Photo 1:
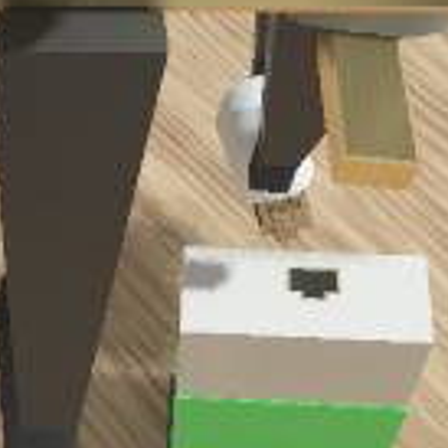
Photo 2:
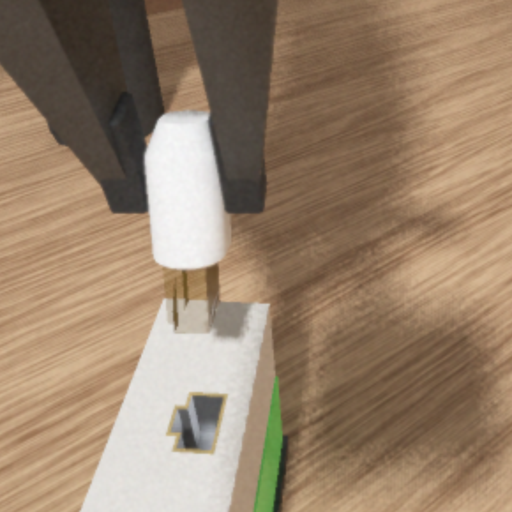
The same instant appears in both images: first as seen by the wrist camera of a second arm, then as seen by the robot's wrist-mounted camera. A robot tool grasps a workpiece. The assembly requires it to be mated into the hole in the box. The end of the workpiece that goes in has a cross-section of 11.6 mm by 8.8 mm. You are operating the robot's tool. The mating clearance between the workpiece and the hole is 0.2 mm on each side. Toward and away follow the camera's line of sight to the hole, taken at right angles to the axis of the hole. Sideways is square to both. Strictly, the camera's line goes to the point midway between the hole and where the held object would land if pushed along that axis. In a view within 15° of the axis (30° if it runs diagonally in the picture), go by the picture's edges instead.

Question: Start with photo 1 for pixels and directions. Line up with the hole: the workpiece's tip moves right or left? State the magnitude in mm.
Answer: Right, 9 mm

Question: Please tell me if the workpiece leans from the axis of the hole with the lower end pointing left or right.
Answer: Right

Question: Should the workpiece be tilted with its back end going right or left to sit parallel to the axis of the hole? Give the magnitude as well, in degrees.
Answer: Right, 17°
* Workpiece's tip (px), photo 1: (286, 222)
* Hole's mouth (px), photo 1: (313, 280)
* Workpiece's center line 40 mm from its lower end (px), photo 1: (251, 95)
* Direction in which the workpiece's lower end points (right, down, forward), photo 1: [0.33, 0.50, 0.80]
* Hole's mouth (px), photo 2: (201, 421)
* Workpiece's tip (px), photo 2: (198, 317)
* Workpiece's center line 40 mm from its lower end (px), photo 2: (185, 121)
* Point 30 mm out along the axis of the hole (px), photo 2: (179, 326)
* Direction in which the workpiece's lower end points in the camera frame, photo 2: [-0.02, 0.95, 0.32]
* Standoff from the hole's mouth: 21 mm
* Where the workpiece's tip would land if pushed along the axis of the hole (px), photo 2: (210, 382)
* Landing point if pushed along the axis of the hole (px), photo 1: (276, 279)

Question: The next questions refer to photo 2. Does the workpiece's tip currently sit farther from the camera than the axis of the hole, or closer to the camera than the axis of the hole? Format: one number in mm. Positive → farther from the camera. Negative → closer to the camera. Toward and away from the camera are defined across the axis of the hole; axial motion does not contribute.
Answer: 9

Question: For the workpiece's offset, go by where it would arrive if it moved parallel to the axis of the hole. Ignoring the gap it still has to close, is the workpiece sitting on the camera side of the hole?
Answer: No
